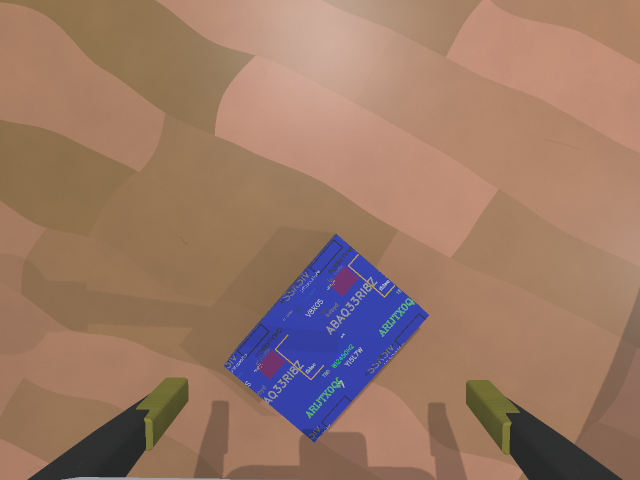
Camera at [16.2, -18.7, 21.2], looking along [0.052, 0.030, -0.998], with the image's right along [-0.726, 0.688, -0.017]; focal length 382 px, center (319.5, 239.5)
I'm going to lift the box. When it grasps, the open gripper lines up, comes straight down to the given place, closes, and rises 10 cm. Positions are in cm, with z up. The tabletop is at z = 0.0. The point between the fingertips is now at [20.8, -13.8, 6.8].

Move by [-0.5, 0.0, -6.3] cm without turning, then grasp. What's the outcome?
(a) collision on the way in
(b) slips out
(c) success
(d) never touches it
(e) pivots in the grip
c
